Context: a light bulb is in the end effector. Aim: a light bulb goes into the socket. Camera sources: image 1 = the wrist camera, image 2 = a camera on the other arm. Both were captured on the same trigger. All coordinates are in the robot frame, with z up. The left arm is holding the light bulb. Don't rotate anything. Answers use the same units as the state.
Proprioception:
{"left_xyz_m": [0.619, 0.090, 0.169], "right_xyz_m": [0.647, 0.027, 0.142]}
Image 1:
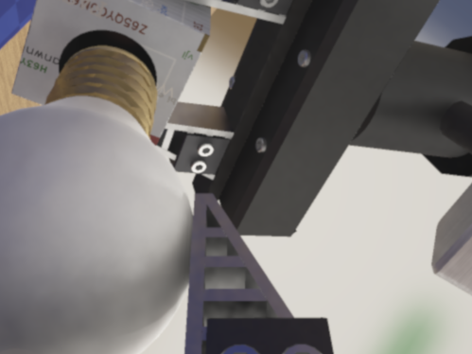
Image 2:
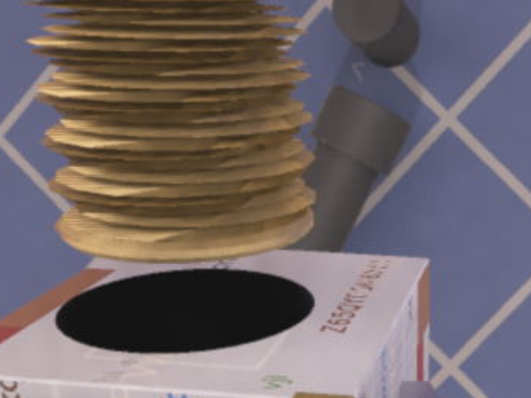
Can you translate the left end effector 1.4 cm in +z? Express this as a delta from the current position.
[0.000, 0.000, 0.014]
